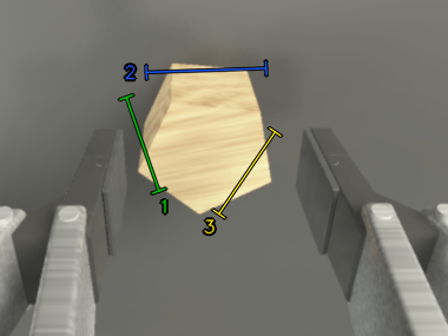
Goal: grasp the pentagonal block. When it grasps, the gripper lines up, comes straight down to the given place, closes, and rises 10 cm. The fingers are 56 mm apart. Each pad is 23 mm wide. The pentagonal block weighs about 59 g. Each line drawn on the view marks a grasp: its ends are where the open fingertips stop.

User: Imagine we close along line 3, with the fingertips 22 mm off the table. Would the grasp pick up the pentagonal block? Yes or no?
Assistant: No
